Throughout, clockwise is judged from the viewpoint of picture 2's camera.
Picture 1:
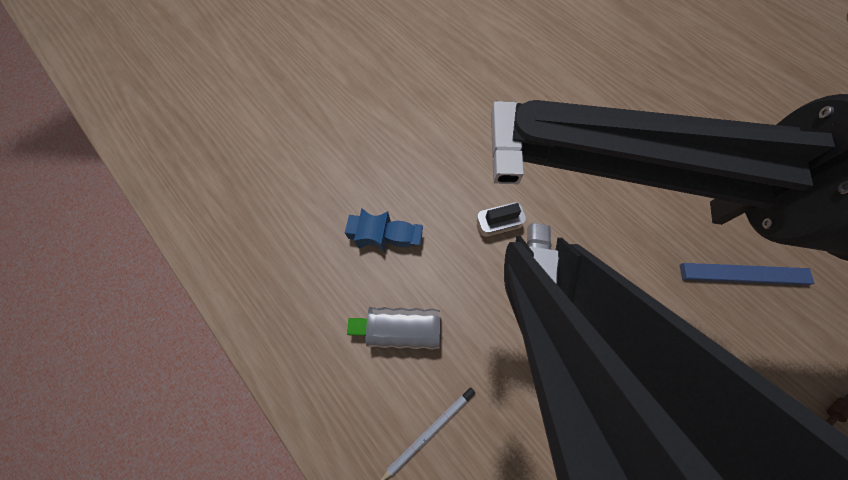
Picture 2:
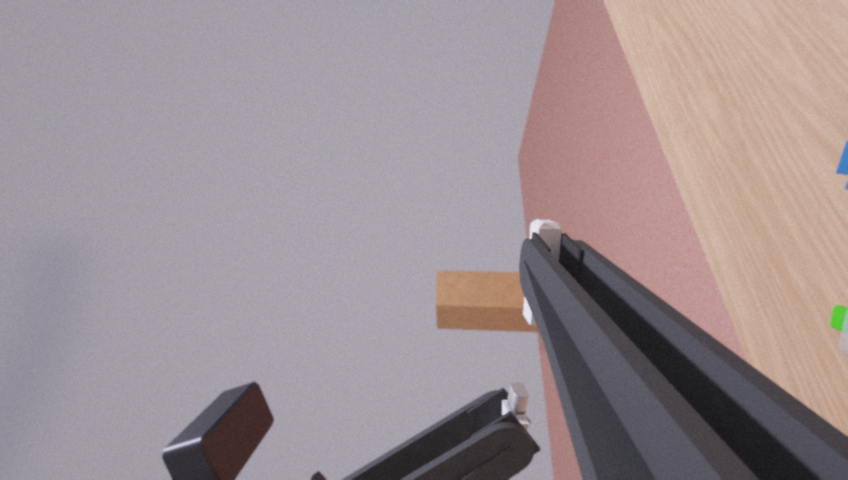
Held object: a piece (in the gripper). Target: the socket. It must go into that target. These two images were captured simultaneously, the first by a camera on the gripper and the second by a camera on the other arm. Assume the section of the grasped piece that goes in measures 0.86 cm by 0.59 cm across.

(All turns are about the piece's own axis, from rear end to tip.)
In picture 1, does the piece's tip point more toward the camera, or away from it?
Away
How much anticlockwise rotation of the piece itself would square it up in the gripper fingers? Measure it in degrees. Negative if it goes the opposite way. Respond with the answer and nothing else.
-6
